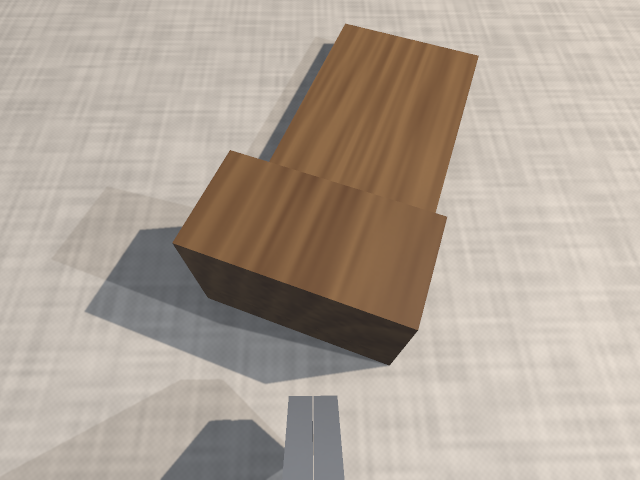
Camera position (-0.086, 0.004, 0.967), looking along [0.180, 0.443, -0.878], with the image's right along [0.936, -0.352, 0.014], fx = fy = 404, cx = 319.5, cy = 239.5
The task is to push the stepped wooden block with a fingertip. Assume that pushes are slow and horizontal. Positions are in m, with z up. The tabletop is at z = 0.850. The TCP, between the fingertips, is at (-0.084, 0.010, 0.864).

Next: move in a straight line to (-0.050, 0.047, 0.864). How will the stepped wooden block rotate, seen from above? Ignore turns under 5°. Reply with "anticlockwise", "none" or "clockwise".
anticlockwise
